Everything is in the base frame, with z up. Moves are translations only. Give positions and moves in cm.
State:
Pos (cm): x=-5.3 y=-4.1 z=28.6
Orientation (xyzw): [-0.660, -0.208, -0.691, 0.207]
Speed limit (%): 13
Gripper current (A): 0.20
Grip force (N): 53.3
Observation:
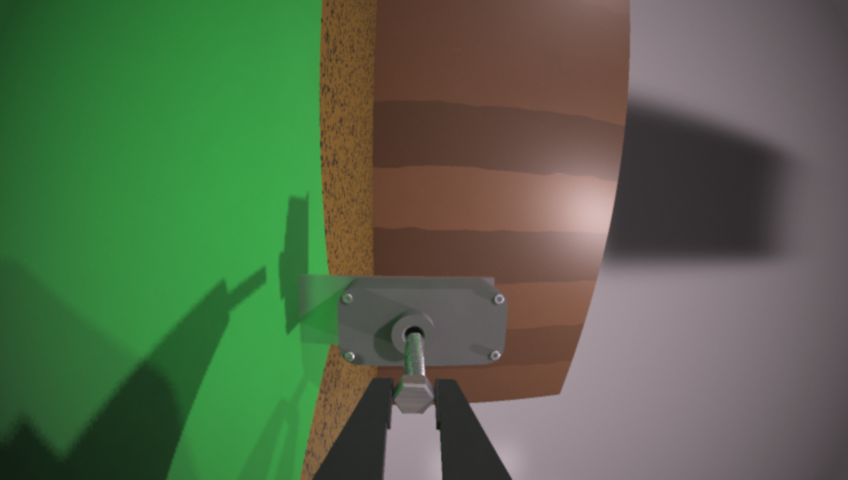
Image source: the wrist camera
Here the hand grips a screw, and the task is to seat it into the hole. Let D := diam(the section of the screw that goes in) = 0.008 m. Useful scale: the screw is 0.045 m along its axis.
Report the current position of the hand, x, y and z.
x=-5.3 y=-4.1 z=28.6
